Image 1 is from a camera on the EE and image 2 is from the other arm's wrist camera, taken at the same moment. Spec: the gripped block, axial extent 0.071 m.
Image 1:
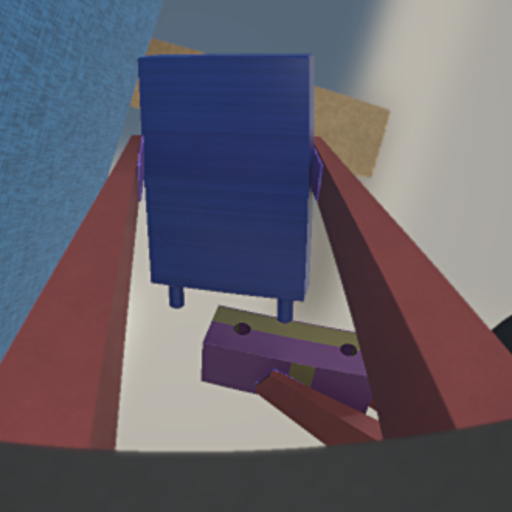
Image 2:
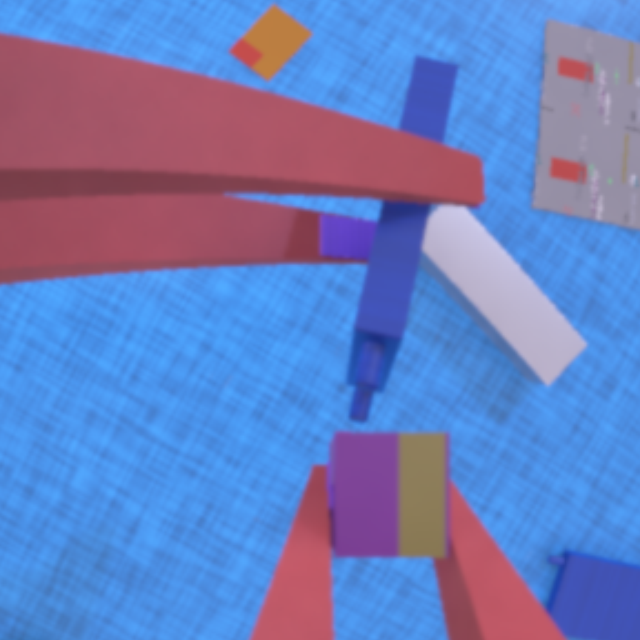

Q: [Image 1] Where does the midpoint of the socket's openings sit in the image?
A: (295, 339)

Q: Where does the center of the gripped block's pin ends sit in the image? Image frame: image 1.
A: (229, 313)

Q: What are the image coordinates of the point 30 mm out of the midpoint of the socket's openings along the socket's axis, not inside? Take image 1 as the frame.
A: (310, 260)

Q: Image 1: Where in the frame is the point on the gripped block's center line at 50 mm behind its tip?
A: (227, 139)

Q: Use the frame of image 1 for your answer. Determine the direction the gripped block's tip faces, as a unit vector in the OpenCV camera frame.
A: [0.04, 0.97, 0.24]

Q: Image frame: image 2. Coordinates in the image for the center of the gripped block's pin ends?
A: (361, 406)

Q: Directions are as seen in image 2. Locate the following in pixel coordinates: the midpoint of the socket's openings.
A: (380, 439)

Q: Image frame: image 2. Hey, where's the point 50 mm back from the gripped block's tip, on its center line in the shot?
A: (408, 191)

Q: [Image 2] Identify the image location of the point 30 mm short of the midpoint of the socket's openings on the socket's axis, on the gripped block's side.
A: (379, 273)

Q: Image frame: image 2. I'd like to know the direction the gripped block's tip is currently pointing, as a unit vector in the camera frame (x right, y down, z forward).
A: [-0.22, 0.97, -0.09]

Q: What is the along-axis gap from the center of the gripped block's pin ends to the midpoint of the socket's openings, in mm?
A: 7 mm

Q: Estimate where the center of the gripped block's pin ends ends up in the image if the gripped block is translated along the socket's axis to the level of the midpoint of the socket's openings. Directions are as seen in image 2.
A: (361, 443)

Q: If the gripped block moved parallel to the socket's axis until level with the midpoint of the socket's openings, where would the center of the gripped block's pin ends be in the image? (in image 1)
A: (228, 331)

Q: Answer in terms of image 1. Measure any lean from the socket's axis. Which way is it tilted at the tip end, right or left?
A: right

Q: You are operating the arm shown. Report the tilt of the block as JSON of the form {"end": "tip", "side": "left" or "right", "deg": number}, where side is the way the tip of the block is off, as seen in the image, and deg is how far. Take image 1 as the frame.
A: {"end": "tip", "side": "right", "deg": 5}

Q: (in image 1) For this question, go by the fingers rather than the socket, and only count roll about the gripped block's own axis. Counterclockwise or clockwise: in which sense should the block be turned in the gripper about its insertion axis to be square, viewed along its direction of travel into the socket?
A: Counterclockwise

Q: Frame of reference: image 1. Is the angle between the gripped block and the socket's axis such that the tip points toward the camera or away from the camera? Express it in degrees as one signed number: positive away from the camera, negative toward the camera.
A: -14

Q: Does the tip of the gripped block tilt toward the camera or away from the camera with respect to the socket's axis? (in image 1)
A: Toward

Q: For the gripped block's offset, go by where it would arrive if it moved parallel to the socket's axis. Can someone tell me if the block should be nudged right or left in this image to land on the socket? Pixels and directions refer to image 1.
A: It should be nudged right.

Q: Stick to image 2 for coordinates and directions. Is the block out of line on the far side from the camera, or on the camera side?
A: On the far side from the camera, 19 mm.

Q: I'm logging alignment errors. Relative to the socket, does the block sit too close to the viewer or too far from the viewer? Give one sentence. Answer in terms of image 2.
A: It sits too far from the viewer.
